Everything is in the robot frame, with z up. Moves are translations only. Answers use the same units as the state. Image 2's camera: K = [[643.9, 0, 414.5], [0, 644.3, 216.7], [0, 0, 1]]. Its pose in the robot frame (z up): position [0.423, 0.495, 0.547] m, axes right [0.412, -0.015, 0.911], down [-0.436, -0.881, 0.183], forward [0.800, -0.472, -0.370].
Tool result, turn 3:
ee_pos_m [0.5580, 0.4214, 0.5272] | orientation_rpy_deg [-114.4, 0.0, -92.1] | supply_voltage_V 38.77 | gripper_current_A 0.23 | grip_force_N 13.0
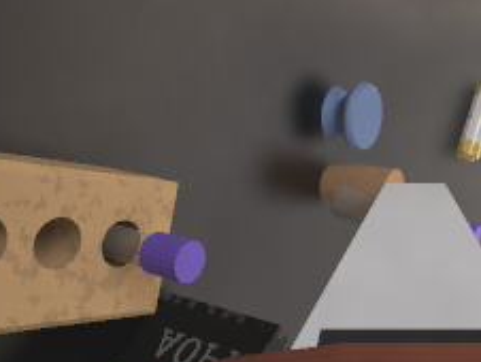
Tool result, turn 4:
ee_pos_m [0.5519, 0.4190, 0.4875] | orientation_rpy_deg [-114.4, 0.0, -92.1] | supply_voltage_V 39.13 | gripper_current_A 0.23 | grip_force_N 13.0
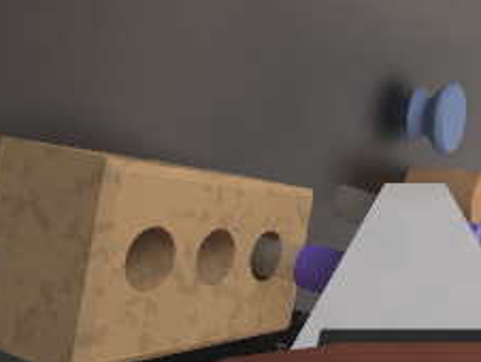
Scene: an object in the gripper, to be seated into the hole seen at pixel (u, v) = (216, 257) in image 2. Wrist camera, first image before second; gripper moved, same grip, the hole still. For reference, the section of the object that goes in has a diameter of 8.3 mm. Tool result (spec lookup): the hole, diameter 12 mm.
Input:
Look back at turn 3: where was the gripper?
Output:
[0.5580, 0.4214, 0.5272]
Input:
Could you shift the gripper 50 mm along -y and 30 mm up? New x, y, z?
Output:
[0.5519, 0.3690, 0.5175]
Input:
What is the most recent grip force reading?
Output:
13.0 N
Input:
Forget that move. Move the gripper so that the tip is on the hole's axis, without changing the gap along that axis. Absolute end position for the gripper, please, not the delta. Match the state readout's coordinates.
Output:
[0.5139, 0.4217, 0.4875]
